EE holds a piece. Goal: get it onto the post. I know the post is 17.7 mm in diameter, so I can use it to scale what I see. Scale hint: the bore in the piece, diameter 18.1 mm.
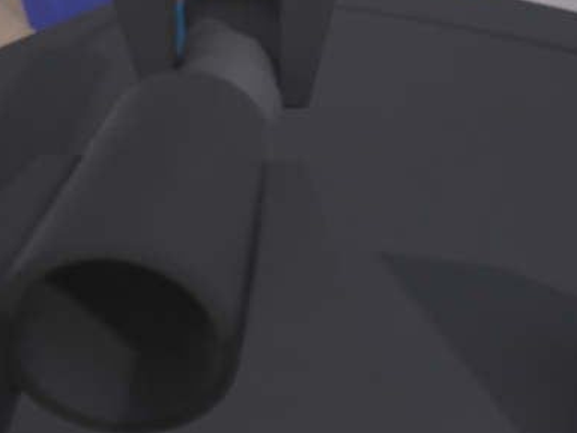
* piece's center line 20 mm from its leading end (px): (156, 237)
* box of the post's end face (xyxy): [170, 91, 266, 169]
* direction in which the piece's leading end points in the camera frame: [0.04, -0.40, 0.91]
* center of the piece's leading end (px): (190, 145)
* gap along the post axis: 1.01 cm
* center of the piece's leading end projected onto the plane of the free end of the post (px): (201, 102)

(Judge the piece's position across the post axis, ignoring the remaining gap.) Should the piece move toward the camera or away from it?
away

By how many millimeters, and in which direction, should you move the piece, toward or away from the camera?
4.2 mm away from the camera
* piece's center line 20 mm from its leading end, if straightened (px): (163, 257)
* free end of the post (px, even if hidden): (218, 131)
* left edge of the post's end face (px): (171, 121)
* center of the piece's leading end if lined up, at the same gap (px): (210, 175)

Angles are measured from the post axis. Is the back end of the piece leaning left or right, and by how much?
Left, 3°

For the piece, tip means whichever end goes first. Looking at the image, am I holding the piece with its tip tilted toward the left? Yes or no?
No

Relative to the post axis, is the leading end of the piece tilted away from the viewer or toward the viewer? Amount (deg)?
away, 7 degrees

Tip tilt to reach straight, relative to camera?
7° toward the camera.
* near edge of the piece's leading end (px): (206, 71)
